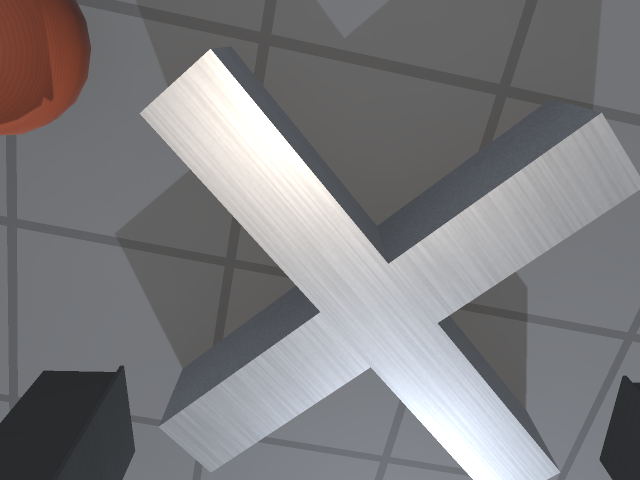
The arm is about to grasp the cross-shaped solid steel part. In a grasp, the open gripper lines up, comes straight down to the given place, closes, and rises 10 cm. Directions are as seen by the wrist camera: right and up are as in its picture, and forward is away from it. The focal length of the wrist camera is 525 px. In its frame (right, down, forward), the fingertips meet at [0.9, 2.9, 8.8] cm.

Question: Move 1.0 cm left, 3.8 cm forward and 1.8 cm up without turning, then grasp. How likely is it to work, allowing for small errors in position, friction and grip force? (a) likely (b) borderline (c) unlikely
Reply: b

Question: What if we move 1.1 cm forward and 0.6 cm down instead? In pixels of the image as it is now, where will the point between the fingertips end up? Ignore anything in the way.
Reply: [365, 428]

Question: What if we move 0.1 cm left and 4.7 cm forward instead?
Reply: [348, 353]

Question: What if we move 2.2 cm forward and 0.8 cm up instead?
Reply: [361, 342]

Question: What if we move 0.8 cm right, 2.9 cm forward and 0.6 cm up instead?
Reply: [395, 342]

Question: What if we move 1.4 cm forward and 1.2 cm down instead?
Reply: [363, 452]

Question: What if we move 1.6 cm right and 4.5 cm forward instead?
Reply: [417, 355]
